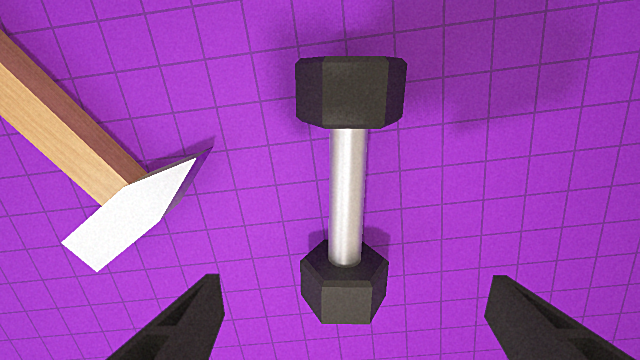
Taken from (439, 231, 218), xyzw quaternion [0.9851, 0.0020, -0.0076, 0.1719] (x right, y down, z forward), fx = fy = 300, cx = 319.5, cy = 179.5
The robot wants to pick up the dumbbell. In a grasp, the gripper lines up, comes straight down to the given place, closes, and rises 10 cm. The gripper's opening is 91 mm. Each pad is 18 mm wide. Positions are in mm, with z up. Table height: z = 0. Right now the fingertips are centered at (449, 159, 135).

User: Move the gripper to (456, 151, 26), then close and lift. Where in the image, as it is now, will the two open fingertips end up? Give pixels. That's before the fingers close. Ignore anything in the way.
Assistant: (283, 194) and (415, 194)

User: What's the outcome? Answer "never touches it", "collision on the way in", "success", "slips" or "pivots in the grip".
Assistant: success

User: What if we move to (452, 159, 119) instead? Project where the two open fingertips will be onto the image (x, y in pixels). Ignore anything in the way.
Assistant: (242, 266) and (474, 267)

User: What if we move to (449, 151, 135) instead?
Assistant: (224, 312) and (484, 314)

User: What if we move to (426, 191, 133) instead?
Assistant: (140, 208) and (429, 208)

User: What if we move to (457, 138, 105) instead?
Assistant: (265, 286) and (464, 287)

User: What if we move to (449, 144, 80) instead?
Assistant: (258, 245) and (429, 245)

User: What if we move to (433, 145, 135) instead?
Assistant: (180, 326) and (433, 328)

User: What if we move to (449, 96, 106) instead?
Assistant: (253, 355) and (435, 357)
